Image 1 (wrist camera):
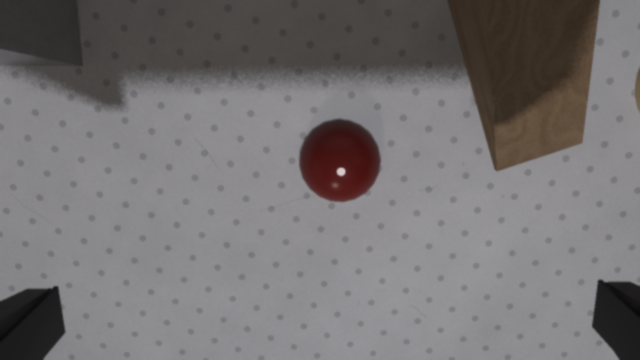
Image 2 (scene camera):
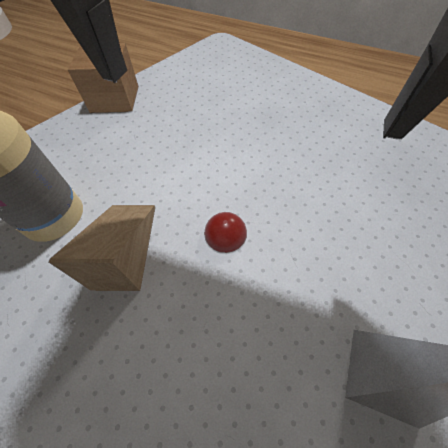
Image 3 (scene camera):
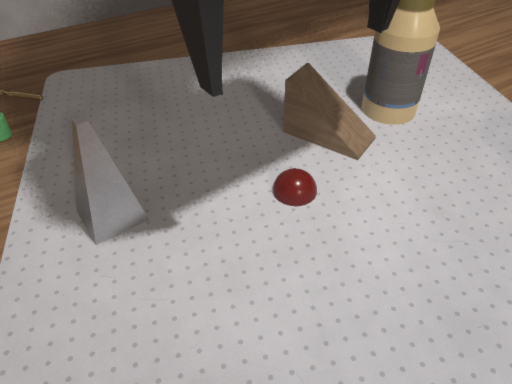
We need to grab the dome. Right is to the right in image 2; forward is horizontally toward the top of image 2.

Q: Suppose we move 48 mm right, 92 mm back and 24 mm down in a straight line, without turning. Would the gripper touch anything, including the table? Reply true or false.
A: false
